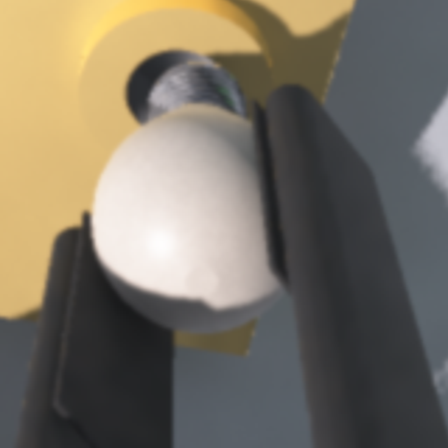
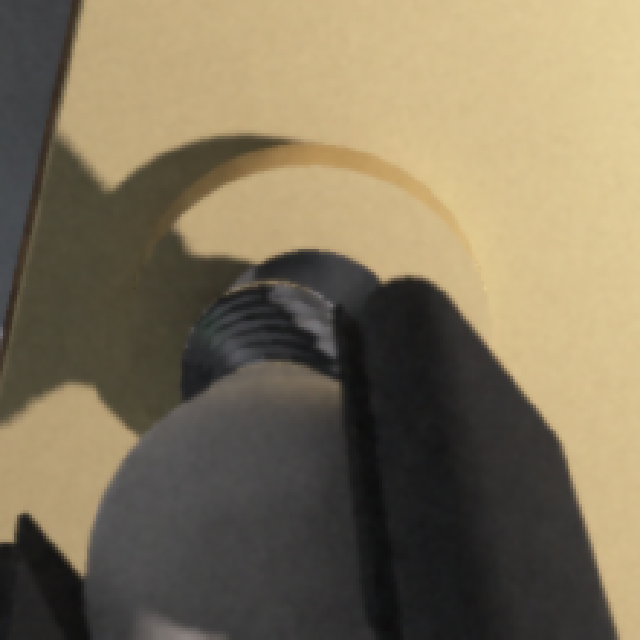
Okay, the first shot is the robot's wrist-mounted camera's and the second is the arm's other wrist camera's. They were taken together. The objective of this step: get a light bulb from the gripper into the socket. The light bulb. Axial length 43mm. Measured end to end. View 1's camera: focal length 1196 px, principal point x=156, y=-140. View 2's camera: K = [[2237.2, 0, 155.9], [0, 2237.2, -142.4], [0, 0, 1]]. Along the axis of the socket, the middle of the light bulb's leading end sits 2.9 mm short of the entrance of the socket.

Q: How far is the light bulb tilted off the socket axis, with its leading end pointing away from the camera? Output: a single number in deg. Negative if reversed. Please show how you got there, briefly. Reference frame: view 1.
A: Leading end at x=197, y=103
30 mm back along its center line: x=200, y=218
If it were straight, that would be at x=204, y=242
The difference has a component of 23.0 px closer to the camera
At about 6.79 px/mm, that's 23.0 / 6.79 = 3.4 mm
Its back end leans asin(3.4 / 30) = 7° that way, so its leading end points farther from the camera
So: +7
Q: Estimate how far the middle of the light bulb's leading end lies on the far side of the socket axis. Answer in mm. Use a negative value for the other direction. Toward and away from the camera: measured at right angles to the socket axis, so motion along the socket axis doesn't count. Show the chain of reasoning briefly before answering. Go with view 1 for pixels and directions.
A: View 1: leading end at x=197, y=103, socket at x=176, y=93
View 2: leading end at x=270, y=358, socket at x=309, y=341
Let g be the gap along the axis, d the offset away from view 1's camera, and s the offset to the right in view 1
s ≈ 3.1 mm
In view 1 it looks 1.4 mm out along the axis: 0.54 g + 0.84 d - 0.01 s = 1.4
In view 2 it looks 1.1 mm out along the axis: 0.36 g - 0.93 d - 0.05 s = 1.1
Solving: g = 3.0 mm, d = -0.2 mm
So: -0.2
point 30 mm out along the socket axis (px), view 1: x=178, y=228
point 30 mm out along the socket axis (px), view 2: x=322, y=510
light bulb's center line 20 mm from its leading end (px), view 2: x=278, y=498
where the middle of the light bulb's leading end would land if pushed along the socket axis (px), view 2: x=270, y=344
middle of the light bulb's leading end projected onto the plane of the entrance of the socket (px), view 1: x=197, y=92
